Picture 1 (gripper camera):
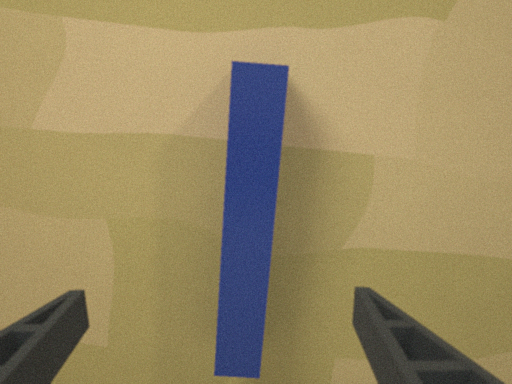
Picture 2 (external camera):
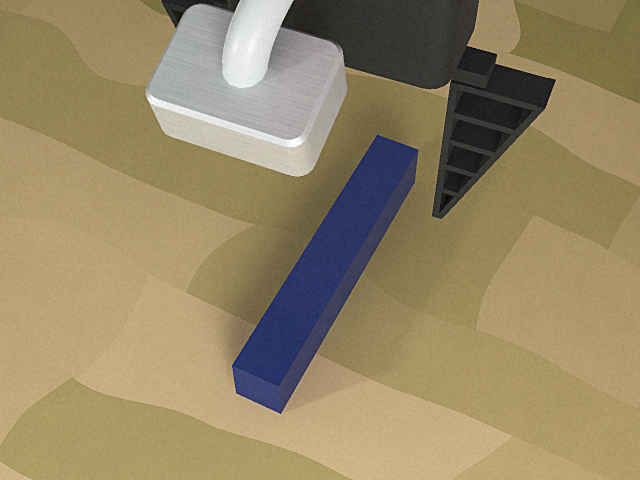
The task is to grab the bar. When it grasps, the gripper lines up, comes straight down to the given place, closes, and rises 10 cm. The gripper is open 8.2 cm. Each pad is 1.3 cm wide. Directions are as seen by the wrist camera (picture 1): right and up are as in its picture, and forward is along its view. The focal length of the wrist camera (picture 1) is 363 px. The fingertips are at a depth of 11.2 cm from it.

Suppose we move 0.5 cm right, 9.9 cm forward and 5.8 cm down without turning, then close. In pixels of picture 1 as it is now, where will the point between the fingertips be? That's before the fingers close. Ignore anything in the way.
(245, 352)

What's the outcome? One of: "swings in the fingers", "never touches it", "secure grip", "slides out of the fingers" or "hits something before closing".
secure grip
